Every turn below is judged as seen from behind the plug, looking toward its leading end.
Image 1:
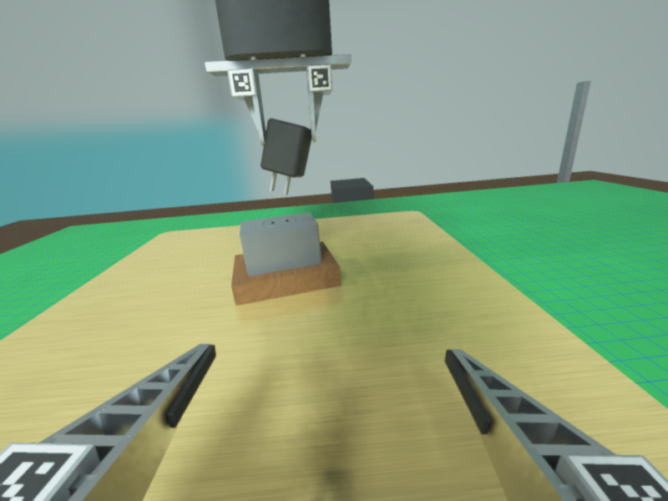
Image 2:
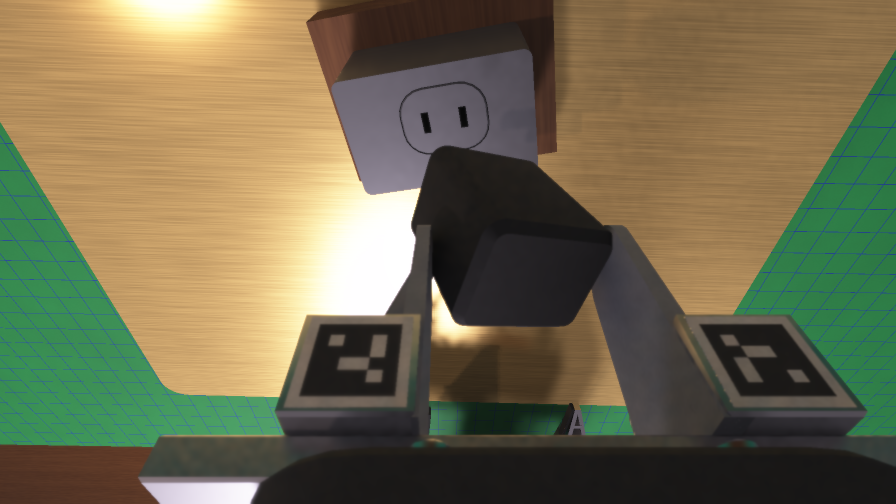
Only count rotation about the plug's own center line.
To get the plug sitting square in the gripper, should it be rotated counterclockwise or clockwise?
counterclockwise
